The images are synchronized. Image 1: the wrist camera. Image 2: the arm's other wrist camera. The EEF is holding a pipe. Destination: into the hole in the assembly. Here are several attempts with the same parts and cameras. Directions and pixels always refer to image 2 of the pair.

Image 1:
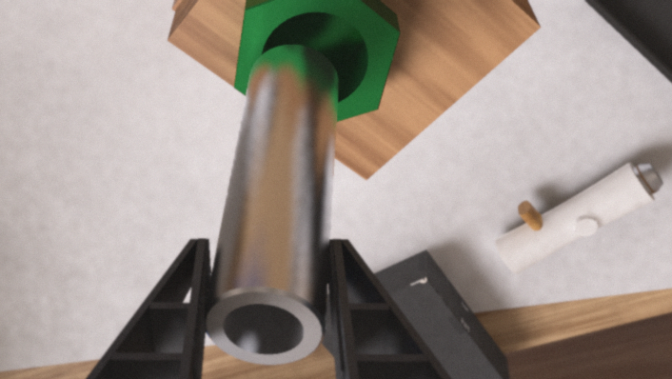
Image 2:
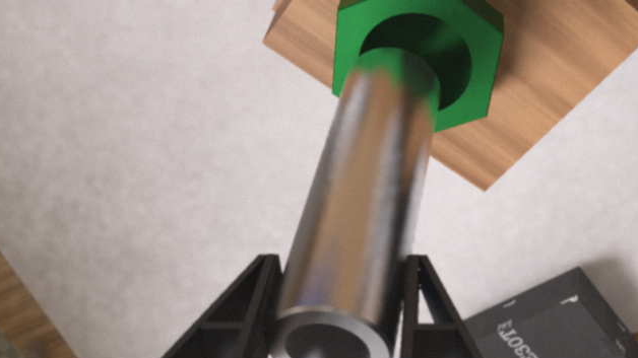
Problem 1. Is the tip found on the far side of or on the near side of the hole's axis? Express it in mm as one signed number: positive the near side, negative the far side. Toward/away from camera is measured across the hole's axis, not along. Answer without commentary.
-5.0
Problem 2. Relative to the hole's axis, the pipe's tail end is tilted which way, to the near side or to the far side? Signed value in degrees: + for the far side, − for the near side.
+4
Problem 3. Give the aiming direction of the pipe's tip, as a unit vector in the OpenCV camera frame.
[0.10, -0.71, 0.70]

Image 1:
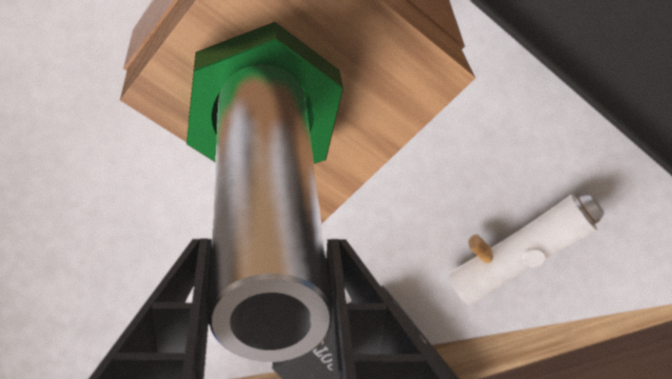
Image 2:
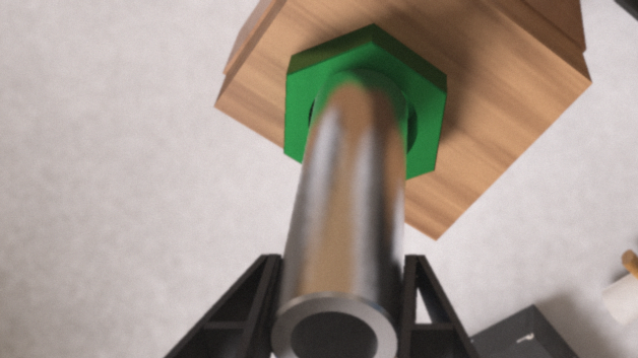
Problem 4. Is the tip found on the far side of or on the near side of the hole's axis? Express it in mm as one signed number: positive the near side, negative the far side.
+4.3
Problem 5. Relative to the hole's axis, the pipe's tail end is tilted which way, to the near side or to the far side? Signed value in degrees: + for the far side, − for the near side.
0
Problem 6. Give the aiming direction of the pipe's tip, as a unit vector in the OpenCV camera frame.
[-0.01, -0.63, 0.77]

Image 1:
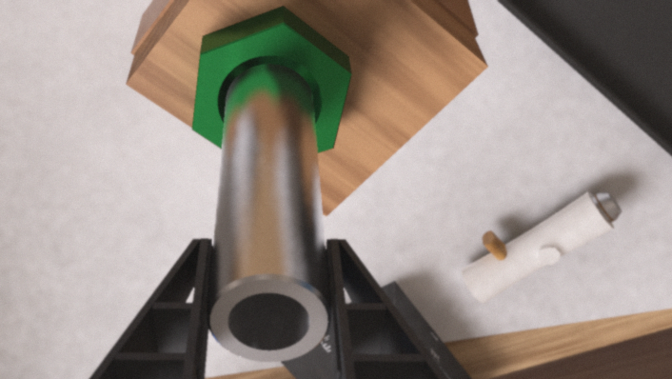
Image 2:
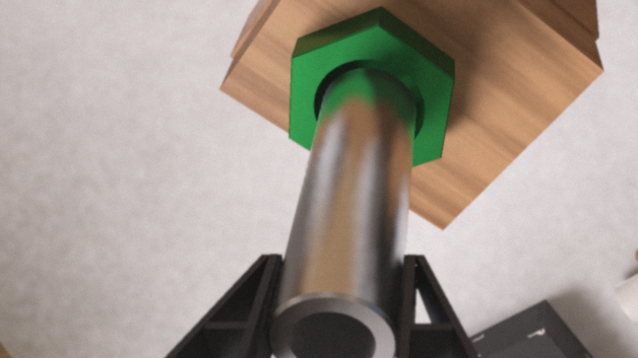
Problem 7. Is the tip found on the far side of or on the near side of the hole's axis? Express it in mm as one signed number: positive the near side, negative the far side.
0.0
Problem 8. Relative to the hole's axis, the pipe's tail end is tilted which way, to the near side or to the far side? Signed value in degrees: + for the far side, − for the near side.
0
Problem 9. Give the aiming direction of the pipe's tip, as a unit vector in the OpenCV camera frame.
[0.01, -0.64, 0.77]

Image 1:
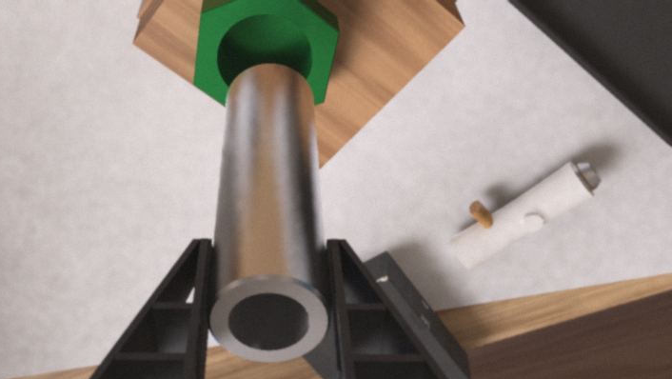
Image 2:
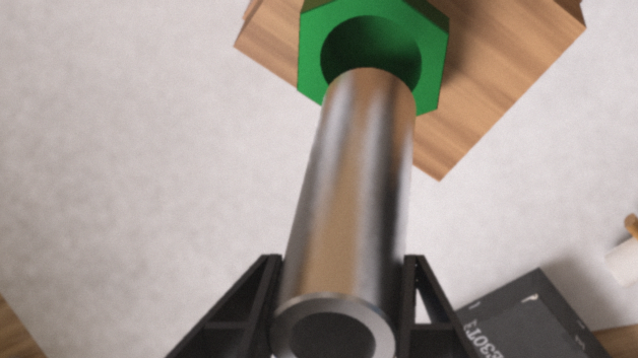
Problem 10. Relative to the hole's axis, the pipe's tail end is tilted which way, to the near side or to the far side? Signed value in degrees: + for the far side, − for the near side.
0
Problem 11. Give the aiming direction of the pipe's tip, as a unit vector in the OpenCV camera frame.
[0.02, -0.64, 0.77]

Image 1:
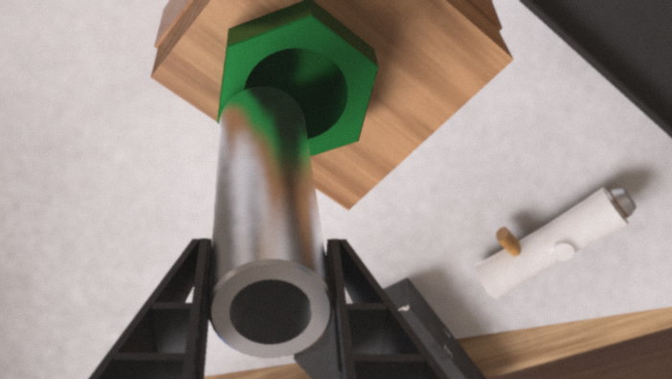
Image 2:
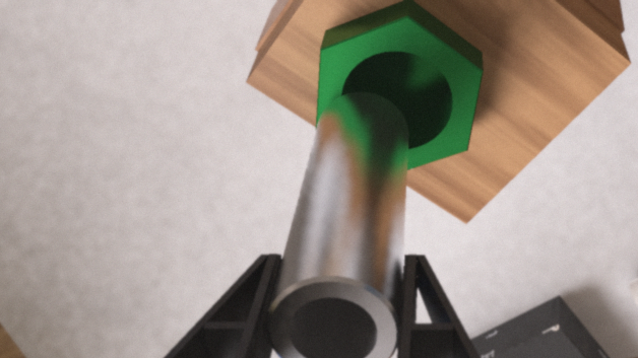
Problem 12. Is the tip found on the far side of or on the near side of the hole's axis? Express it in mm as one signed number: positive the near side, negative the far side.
-9.7
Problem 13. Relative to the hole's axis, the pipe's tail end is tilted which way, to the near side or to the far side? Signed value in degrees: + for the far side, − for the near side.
-7
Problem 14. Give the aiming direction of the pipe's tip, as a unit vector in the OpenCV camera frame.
[-0.01, -0.54, 0.84]
